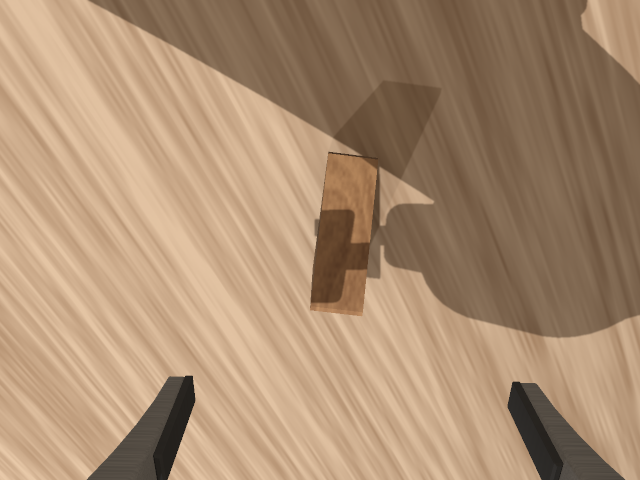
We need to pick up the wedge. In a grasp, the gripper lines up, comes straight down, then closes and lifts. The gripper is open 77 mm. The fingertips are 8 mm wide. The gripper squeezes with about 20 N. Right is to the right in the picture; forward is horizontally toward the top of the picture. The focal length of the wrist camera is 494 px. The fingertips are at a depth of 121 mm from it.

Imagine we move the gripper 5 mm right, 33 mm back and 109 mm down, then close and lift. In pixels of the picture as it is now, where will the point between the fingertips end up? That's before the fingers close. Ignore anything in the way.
(350, 289)

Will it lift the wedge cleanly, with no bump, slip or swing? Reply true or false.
false
